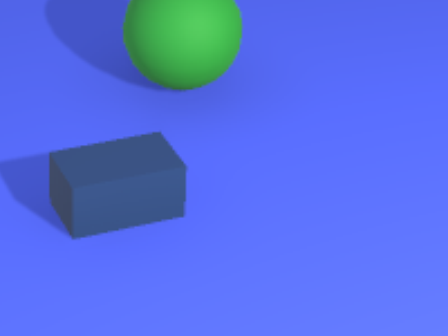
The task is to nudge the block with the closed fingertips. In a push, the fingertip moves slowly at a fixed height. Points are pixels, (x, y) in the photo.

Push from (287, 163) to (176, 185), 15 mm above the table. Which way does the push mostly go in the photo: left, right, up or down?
left

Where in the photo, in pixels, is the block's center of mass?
(117, 184)

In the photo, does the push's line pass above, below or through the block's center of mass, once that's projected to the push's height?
Below it

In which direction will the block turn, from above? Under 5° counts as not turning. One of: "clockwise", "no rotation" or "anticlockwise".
clockwise
